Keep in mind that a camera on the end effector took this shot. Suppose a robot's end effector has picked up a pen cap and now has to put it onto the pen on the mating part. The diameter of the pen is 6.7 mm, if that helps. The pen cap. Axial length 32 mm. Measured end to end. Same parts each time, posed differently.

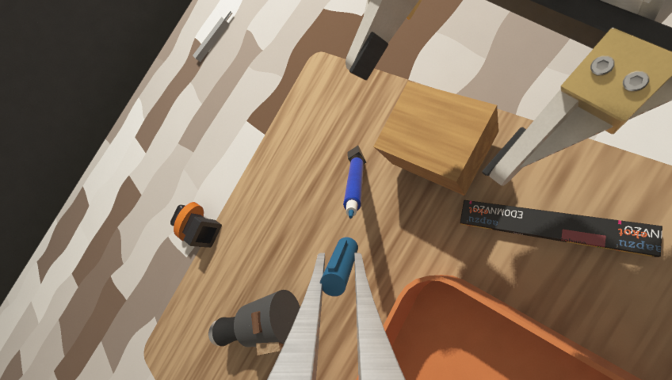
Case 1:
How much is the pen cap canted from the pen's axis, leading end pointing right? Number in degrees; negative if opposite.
8
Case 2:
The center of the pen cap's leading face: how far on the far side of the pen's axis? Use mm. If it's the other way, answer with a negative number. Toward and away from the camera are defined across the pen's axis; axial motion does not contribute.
3.7
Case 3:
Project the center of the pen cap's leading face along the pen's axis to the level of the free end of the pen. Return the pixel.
[350, 222]
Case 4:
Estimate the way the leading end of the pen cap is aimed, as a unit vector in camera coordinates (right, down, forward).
[0.20, -0.30, 0.93]
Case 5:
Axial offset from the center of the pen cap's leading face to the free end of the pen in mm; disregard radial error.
22.8 mm

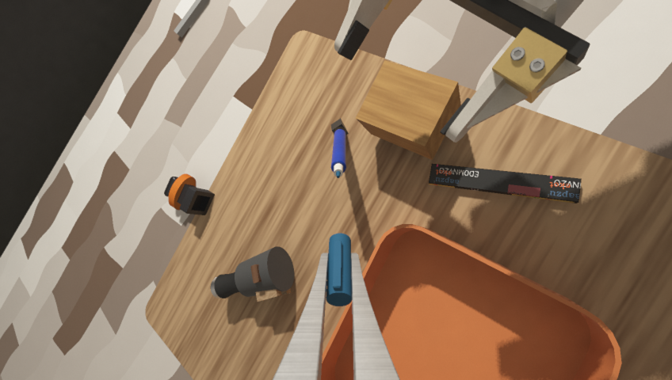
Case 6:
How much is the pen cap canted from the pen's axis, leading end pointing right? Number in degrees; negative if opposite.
-1
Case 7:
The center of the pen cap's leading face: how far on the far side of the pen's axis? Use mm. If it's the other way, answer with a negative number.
3.2
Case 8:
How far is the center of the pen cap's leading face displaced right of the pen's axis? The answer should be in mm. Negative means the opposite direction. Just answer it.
2.3
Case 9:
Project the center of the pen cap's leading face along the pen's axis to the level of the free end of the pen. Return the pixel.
[341, 181]
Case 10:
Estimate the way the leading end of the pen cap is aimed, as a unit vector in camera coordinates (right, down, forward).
[0.00, -0.63, 0.78]
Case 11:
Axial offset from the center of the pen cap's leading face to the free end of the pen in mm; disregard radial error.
63.2 mm

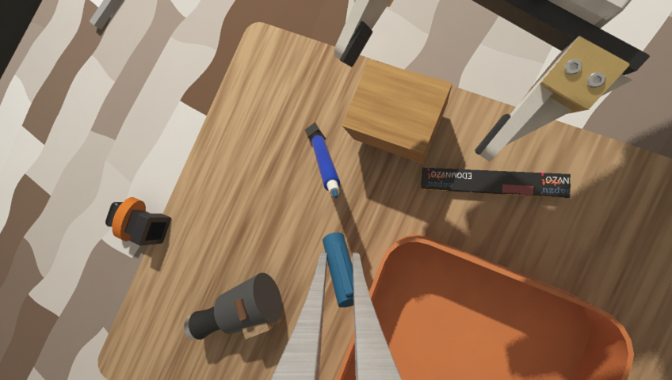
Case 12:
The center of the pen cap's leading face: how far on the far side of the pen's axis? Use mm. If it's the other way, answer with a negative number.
-2.0
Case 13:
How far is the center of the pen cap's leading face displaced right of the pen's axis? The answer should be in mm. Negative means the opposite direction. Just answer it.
-7.7
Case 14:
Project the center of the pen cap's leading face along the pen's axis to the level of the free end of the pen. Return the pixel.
[322, 197]
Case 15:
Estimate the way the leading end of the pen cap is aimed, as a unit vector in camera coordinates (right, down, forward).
[-0.25, -0.76, 0.60]
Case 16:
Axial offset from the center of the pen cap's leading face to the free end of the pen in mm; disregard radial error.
36.6 mm

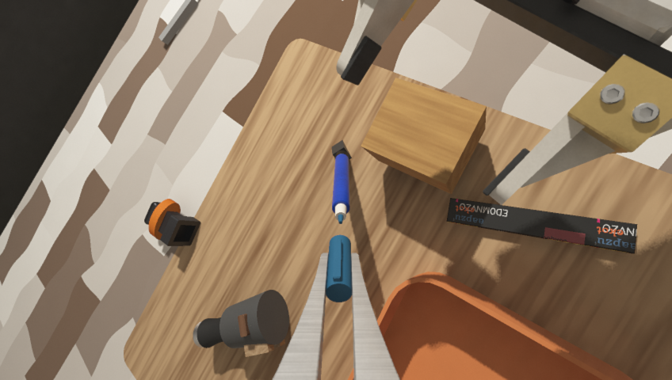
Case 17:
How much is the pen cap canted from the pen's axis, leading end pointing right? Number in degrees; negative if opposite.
0
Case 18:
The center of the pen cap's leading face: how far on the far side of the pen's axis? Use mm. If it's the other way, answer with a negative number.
0.0
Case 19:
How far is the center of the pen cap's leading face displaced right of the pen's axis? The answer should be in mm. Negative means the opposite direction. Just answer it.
0.0
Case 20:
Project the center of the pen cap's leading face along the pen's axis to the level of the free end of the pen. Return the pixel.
[340, 222]
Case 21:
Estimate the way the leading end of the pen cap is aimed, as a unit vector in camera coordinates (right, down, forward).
[0.00, -0.47, 0.88]
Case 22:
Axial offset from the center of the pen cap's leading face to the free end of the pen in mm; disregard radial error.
17.8 mm

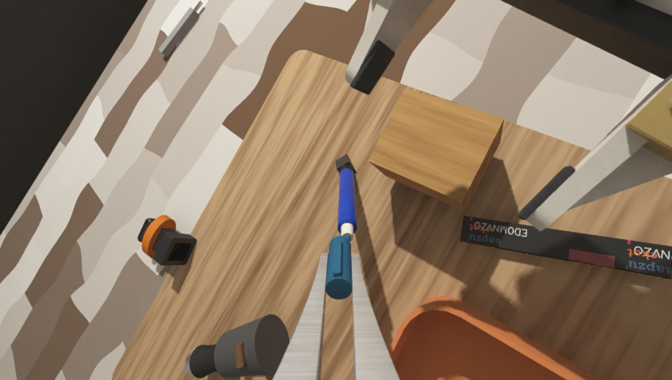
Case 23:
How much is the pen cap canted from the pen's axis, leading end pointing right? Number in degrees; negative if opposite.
0
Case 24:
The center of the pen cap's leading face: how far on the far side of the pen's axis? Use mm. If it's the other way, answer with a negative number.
-0.1
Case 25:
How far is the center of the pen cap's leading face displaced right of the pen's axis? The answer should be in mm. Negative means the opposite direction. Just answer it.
-3.6
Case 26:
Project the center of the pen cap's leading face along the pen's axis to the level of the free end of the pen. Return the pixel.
[340, 244]
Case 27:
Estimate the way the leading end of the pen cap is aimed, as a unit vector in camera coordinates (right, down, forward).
[0.00, -0.38, 0.93]
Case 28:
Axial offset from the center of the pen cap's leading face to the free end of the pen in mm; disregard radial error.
0.4 mm
